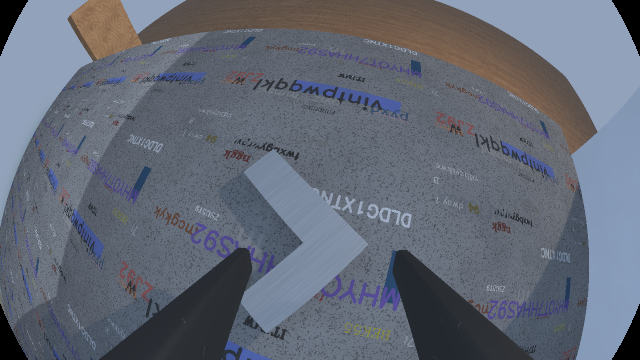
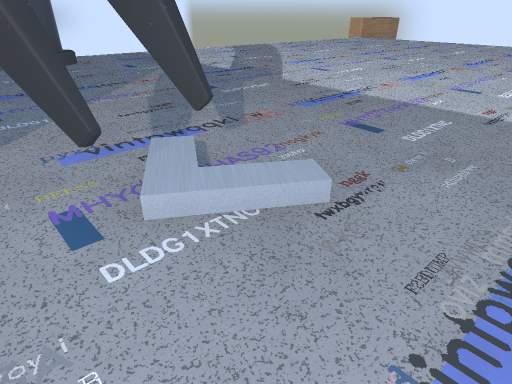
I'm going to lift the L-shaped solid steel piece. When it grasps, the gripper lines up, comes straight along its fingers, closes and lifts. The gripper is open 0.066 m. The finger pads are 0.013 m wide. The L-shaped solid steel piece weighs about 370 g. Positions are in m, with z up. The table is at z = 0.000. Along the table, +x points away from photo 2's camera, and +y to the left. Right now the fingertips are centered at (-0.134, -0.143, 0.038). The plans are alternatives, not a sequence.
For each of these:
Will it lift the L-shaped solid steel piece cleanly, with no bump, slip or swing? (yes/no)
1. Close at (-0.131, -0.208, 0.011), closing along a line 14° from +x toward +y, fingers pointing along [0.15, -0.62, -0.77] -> yes
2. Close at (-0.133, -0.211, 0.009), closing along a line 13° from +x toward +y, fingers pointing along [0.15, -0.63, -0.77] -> yes
